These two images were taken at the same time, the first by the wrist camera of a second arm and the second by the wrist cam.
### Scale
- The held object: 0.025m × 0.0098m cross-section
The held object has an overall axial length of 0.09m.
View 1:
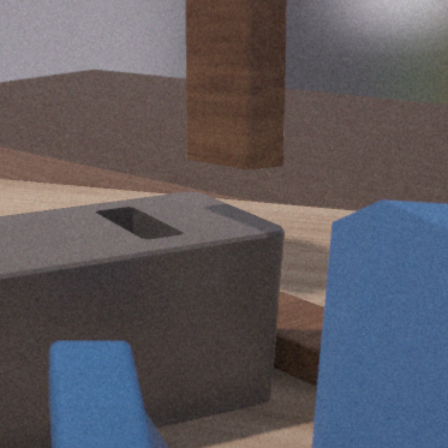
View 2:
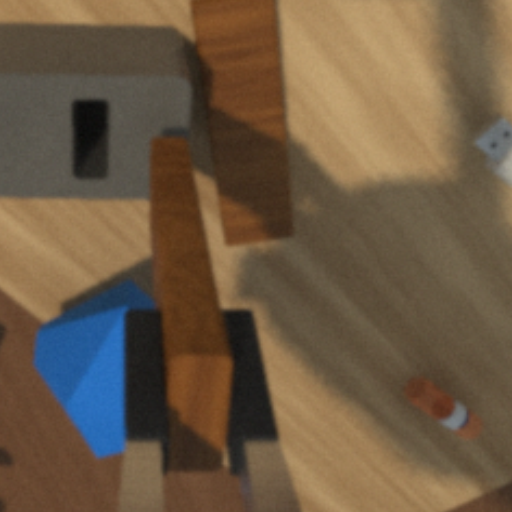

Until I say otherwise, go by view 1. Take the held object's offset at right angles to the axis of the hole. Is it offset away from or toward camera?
Away

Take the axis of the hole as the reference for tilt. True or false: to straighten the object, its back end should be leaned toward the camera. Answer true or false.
true

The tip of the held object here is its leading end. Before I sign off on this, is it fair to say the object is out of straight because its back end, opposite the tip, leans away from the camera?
Yes

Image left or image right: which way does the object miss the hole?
Image right

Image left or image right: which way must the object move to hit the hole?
Image left

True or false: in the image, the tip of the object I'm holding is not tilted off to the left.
True

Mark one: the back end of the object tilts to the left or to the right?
left

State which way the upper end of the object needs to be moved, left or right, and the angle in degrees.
Right, 3.0 degrees
